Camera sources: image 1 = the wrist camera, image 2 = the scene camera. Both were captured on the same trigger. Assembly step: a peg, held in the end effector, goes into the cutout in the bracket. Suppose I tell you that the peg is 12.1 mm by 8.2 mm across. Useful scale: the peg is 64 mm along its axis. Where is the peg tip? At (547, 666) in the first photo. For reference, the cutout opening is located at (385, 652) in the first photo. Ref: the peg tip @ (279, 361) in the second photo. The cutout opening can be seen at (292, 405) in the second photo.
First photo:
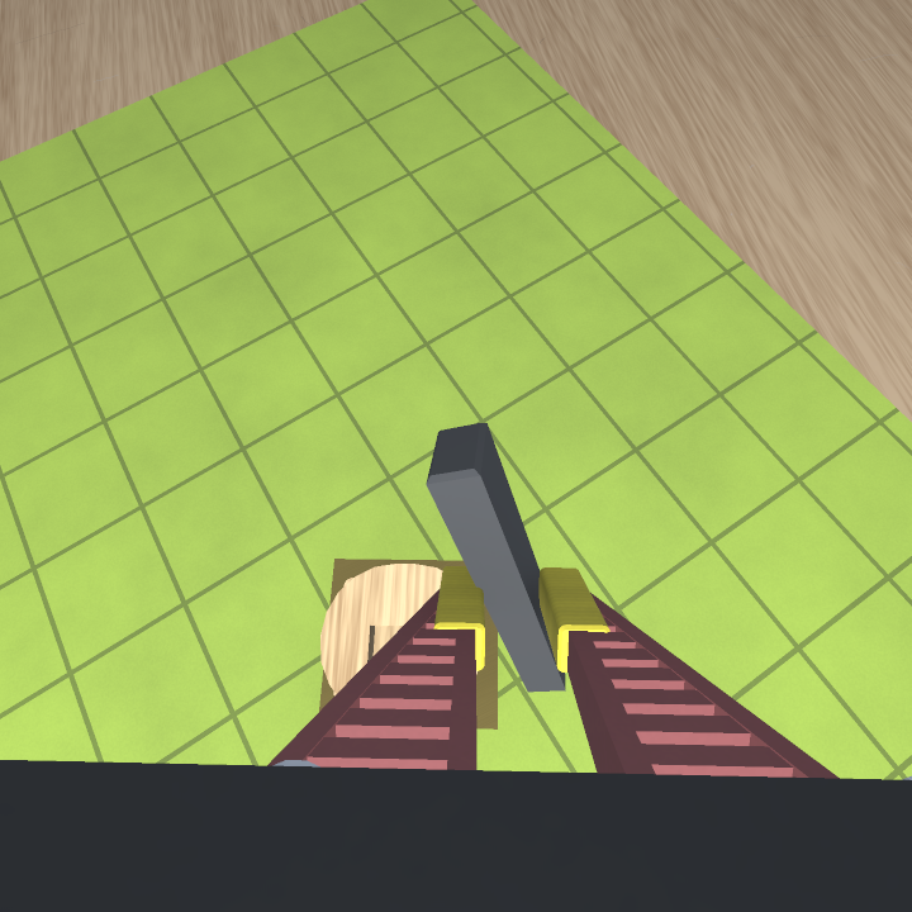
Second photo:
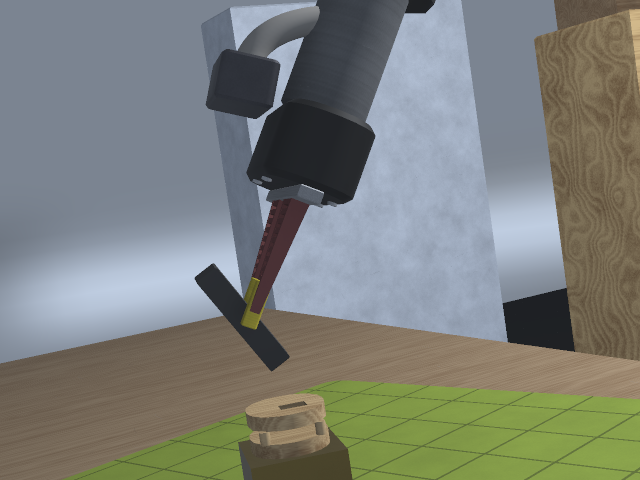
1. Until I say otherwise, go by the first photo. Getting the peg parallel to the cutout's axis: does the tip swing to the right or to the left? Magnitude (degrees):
left, 16 deg
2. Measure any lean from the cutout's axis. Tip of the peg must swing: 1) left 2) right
1
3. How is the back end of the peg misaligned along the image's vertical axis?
Tilted up
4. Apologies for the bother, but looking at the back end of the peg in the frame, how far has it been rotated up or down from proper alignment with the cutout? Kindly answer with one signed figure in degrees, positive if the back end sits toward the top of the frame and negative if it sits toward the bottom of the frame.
+30°
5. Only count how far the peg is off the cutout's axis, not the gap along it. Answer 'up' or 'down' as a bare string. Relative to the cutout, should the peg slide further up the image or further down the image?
up
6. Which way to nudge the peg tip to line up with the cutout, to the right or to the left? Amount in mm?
left, 39 mm
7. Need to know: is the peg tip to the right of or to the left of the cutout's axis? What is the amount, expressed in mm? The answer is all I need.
right, 39 mm
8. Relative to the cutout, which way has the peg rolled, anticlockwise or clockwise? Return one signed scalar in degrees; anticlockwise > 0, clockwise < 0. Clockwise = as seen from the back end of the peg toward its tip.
0
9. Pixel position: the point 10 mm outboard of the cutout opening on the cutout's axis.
(378, 652)
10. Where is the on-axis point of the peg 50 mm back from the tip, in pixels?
(483, 513)
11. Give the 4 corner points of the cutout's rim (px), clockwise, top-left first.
(370, 625), (404, 625), (401, 680), (366, 679)
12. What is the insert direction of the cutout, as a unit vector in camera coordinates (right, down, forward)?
[0.03, 0.34, 0.94]
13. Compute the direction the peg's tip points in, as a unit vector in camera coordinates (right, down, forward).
[0.30, 0.74, 0.60]
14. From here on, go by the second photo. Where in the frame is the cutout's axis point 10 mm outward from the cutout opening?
(289, 384)
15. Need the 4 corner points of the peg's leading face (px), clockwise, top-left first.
(269, 365), (285, 352), (289, 358), (272, 370)
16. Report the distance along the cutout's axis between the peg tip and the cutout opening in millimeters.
14 mm
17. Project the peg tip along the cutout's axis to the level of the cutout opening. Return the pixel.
(283, 389)
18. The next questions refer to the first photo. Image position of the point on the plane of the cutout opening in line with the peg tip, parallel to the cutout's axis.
(540, 663)
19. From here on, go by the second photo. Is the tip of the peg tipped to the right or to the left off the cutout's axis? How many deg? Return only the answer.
right, 27 deg
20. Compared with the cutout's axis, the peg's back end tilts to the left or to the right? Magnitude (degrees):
left, 27 deg
